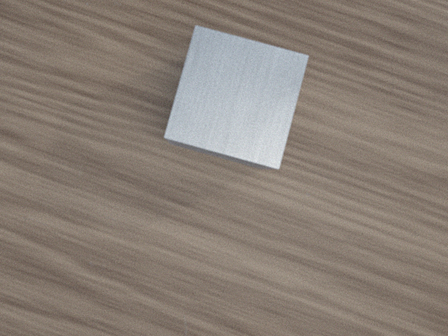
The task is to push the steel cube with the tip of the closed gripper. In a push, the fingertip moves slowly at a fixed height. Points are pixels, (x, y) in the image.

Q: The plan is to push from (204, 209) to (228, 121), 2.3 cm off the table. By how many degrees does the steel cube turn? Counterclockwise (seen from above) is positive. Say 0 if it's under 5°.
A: 0
